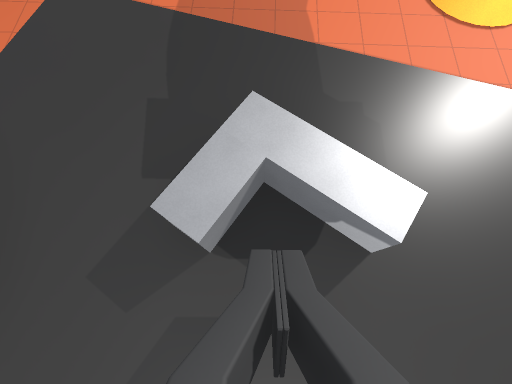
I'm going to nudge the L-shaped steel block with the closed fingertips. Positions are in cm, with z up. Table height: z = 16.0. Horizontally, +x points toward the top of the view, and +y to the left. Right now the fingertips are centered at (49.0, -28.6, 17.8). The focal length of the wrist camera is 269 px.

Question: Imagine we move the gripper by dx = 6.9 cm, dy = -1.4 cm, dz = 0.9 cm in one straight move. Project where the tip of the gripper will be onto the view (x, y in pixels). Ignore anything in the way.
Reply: (304, 108)

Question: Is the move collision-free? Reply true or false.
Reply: false

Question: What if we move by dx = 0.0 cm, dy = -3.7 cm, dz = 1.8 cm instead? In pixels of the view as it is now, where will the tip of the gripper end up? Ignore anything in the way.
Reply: (393, 268)
